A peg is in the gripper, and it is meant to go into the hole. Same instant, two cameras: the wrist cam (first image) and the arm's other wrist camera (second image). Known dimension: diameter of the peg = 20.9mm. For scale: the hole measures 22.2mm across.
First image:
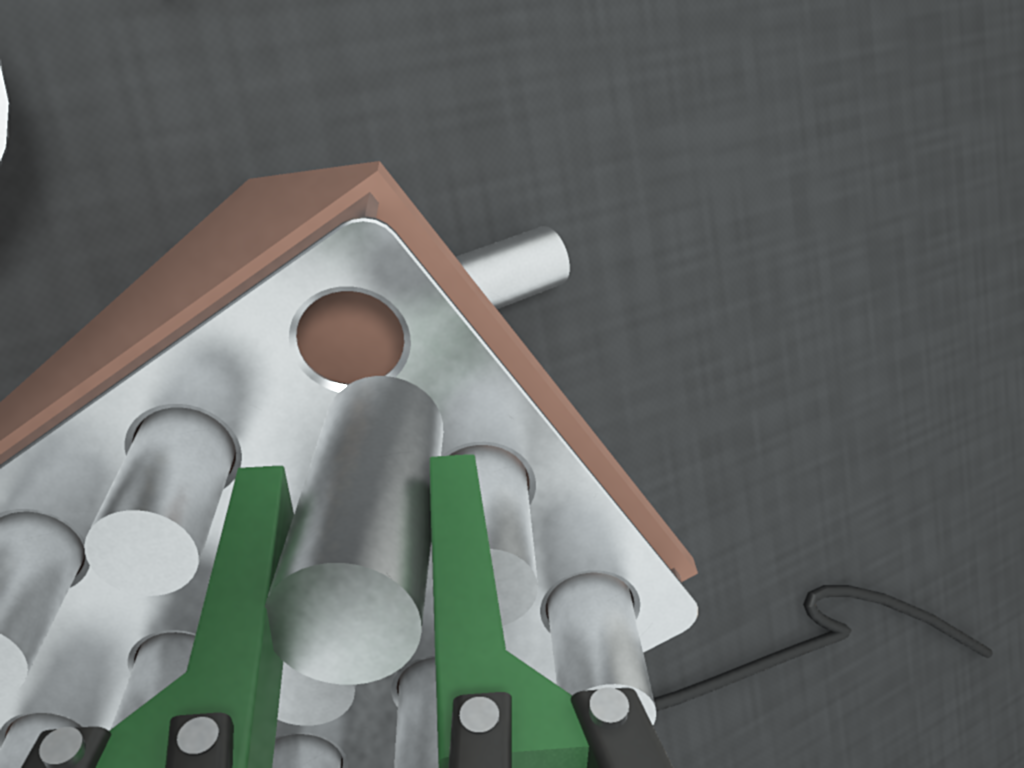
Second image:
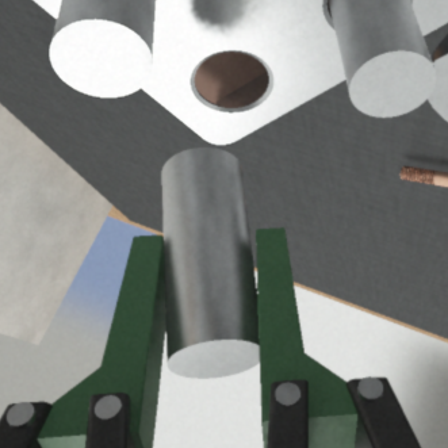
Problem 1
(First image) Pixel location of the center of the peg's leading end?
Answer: [384, 428]
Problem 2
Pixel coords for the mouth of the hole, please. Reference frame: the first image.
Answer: [350, 341]
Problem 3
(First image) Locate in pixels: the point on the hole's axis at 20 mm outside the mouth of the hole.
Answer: [340, 391]
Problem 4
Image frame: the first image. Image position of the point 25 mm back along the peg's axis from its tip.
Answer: [366, 510]
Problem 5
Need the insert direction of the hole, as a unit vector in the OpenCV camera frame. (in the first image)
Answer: [-0.05, -0.51, 0.86]
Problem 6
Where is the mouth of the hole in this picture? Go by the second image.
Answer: [232, 83]
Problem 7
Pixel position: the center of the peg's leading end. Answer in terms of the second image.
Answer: [202, 173]
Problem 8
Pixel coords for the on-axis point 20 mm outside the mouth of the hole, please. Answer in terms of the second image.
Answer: [234, 131]
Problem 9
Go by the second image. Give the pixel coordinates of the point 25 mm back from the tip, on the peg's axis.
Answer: [208, 255]
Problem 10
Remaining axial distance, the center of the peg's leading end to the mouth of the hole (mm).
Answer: 33.9 mm
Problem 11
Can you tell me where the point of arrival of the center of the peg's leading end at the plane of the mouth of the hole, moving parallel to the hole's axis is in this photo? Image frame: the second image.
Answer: [201, 86]
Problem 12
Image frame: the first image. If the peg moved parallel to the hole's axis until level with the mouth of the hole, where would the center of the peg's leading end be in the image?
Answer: [394, 338]
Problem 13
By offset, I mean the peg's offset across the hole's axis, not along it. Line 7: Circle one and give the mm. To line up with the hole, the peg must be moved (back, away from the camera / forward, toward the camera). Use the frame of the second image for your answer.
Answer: Forward, toward the camera, 1.0 mm
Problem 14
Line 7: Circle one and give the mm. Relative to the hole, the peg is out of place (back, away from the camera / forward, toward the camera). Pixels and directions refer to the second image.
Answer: Back, away from the camera, 1.0 mm
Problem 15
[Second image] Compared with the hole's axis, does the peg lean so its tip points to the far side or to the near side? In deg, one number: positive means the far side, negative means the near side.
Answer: -2
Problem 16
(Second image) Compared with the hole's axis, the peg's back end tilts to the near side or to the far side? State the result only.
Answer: far side
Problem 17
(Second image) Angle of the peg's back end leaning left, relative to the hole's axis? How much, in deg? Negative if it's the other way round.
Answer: -3
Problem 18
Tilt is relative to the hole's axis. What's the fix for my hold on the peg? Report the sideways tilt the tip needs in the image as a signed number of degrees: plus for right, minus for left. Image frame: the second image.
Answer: 3°
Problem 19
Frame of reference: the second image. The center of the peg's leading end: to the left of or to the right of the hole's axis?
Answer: left
